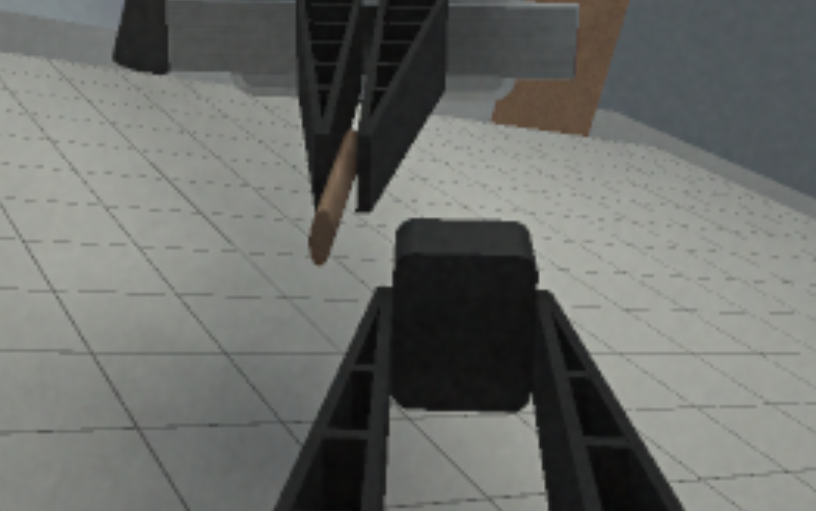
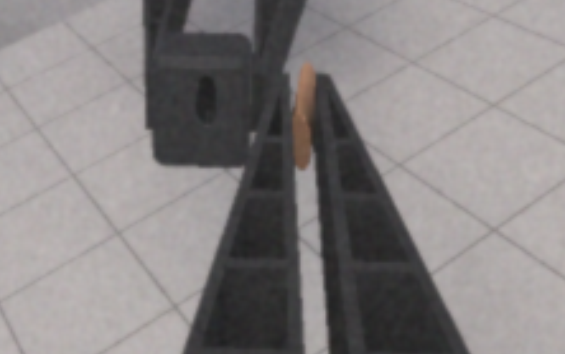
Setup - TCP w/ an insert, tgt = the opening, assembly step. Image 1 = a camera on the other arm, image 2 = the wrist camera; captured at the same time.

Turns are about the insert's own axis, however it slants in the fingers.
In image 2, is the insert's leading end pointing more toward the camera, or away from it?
Away
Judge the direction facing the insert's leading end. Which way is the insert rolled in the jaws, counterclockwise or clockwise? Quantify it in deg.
6 deg clockwise
